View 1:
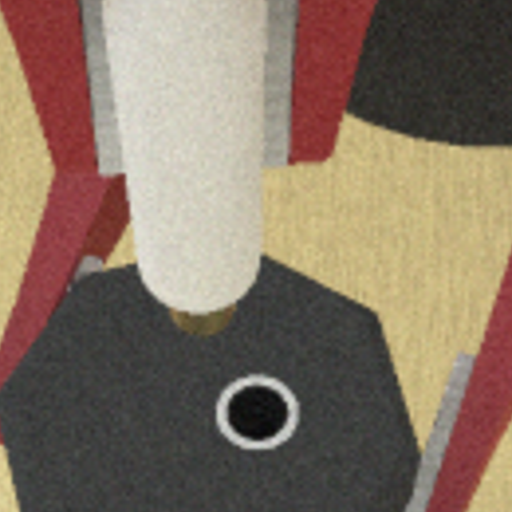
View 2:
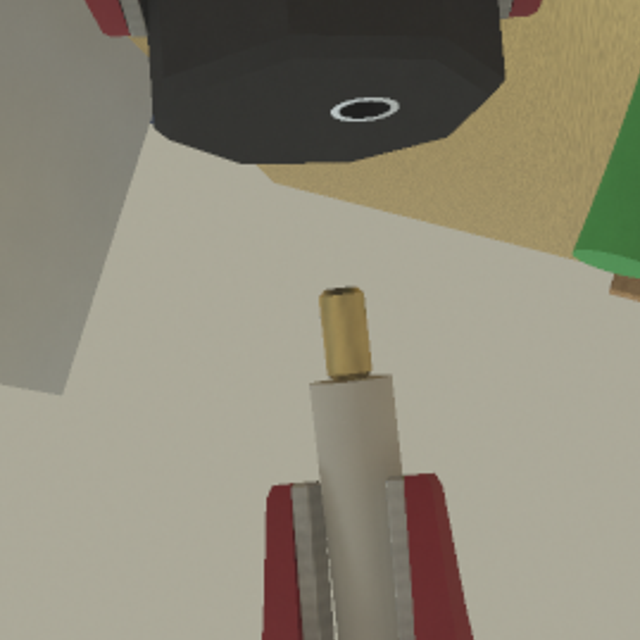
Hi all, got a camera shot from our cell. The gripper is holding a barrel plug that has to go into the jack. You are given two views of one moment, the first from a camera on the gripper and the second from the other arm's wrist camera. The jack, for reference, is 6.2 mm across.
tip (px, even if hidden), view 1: [202, 310]
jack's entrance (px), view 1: [257, 412]
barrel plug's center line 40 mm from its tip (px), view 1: [186, 54]
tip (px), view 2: [340, 288]
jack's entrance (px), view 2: [364, 109]
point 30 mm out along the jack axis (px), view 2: [385, 360]
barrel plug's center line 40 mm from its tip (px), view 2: [376, 615]
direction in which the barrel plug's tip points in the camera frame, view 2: [-0.11, -0.99, -0.06]
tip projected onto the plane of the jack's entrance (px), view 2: [326, 119]
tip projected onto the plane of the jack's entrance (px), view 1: [205, 422]
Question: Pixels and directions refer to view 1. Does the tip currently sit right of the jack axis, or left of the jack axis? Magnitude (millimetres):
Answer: left, 5 mm
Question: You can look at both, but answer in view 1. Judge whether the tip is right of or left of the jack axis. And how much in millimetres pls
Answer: left, 5 mm
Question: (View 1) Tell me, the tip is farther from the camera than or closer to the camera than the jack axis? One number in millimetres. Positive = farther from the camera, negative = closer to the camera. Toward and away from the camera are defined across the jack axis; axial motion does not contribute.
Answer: -1
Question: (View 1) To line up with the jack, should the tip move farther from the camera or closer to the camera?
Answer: farther
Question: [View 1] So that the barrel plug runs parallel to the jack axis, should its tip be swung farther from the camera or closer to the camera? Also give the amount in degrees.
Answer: closer, 8 degrees
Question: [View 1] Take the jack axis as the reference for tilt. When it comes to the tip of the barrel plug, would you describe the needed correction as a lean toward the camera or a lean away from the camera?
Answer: Toward
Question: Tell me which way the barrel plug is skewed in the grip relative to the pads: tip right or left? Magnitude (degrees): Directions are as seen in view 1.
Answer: right, 1 degree
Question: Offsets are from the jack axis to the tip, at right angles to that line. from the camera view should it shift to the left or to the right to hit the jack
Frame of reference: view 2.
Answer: to the right
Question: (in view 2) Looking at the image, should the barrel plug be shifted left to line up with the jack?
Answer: No
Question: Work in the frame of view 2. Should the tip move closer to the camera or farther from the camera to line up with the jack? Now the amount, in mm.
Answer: closer, 2 mm
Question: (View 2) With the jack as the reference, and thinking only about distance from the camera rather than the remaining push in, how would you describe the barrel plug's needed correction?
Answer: Closer to the camera
